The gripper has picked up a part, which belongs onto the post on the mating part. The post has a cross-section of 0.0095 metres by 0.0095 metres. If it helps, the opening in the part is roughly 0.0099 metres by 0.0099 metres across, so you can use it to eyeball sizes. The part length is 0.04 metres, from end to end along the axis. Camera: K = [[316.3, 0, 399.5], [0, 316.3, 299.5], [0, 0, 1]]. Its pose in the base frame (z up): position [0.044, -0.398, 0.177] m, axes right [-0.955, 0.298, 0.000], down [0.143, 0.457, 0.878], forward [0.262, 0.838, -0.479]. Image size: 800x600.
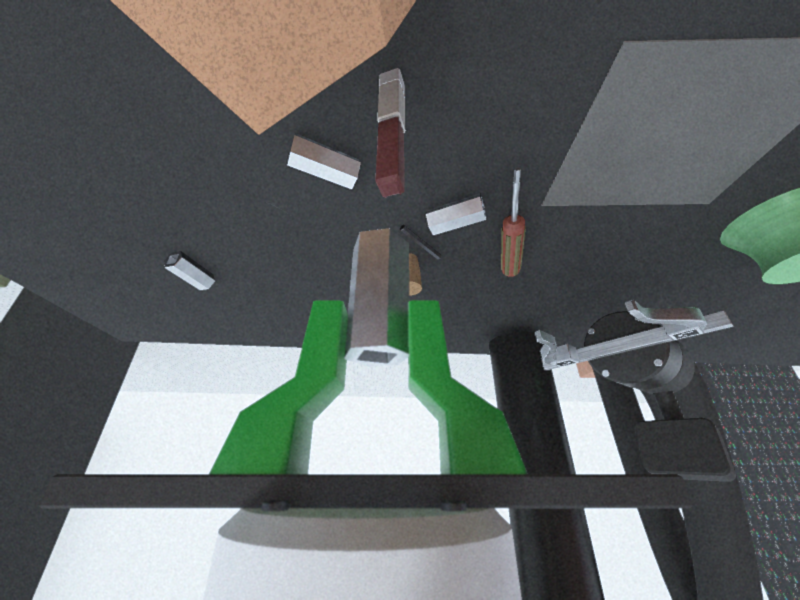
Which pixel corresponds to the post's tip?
(390, 189)
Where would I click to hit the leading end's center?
(380, 245)
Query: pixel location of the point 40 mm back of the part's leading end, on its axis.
(376, 356)
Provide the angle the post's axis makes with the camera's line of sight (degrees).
42 deg
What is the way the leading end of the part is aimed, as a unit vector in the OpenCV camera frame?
[0.00, -0.88, 0.48]
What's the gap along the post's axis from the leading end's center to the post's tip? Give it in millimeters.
29.2 mm
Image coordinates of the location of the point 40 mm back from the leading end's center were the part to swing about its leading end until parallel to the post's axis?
(376, 356)
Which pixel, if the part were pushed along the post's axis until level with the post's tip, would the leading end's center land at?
(382, 186)
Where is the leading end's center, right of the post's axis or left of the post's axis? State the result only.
left
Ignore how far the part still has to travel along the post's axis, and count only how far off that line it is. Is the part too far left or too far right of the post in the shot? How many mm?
Left, 2.9 mm
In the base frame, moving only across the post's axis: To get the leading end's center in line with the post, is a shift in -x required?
yes
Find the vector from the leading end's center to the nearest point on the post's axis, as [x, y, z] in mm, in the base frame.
[-2.3, 2.1, 0.0]
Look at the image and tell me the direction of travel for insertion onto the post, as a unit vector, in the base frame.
[0.00, 0.00, -1.00]
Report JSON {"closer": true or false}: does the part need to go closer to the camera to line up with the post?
{"closer": false}
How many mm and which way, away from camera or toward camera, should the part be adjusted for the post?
1.2 mm away from the camera.
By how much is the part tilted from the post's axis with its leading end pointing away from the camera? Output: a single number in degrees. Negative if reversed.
0
